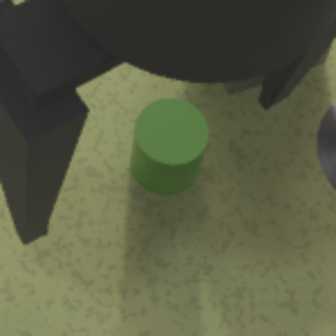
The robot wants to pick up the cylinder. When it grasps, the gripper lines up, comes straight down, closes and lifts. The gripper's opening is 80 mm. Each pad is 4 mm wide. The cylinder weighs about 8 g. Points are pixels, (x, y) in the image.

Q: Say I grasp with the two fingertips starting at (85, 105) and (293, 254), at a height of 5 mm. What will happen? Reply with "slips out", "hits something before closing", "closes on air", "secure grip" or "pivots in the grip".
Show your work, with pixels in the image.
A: Way in: clear.
The fingers overlap it by 17 mm from their tips.
Width at the pads: 22 mm
Once gripped, the pads press on it head-on.
Weight: about 8 g
Center of mass: (168, 147), 2 mm horizontally from the middle of where it's gripped
The pads can hold that.
Answer: secure grip
